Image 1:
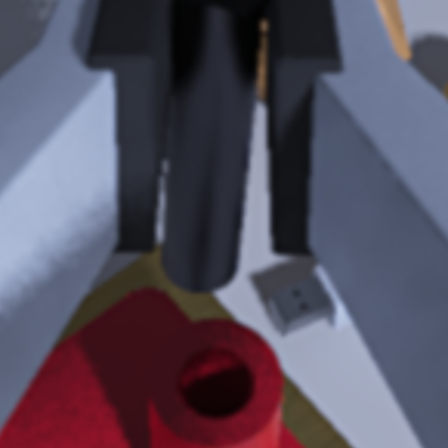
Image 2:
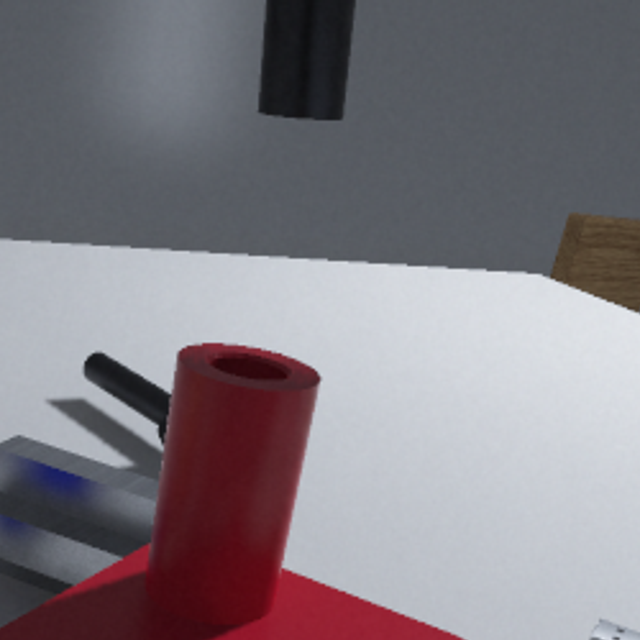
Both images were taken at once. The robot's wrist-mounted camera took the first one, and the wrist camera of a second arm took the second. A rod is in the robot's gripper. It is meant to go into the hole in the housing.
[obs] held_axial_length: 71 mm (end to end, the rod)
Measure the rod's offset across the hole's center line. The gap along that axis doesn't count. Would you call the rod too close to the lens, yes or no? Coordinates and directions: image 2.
Yes
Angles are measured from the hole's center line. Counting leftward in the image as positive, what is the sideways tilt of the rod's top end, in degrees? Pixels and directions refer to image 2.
5°
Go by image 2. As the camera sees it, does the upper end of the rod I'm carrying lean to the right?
No
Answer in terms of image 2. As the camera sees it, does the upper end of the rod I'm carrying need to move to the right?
Yes
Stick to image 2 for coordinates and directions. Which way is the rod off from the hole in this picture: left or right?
right
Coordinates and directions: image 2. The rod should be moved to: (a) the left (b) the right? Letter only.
a
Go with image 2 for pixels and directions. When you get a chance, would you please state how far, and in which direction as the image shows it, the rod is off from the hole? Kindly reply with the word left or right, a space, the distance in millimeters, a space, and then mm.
right 0.9 mm
